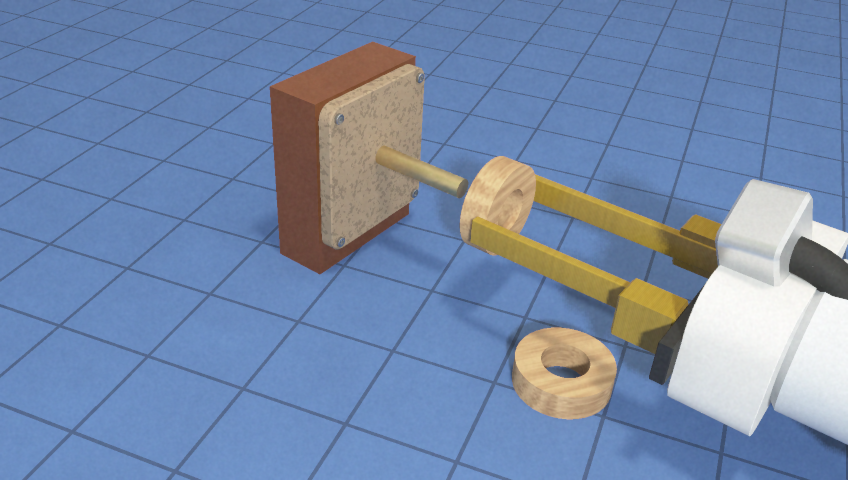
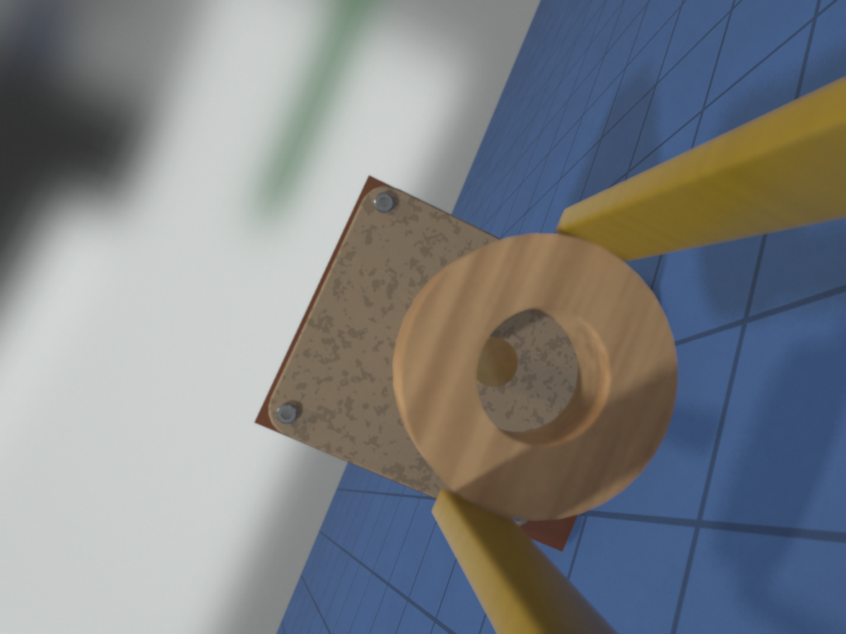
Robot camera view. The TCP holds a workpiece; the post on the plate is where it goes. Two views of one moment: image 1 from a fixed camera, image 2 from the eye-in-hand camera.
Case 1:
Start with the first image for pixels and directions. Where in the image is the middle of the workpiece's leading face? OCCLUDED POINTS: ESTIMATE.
[486, 200]

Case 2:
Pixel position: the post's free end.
[462, 188]

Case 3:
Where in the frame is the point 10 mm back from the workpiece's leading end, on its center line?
[504, 208]

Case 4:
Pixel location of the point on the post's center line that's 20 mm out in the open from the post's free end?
[497, 203]

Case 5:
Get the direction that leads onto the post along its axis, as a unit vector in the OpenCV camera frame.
[-0.80, -0.38, 0.47]

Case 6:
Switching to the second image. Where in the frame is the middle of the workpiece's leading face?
[519, 370]

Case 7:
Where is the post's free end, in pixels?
[493, 362]

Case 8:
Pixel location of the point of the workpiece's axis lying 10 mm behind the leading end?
[537, 374]

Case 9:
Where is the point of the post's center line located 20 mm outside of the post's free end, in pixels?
[524, 370]

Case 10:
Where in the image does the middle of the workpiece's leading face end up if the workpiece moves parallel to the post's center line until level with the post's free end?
[498, 364]

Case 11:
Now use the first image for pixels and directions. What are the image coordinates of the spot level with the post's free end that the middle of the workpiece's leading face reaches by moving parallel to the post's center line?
[462, 190]

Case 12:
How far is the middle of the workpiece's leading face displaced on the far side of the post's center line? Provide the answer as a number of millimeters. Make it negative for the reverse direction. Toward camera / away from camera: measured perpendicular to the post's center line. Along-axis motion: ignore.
0.6
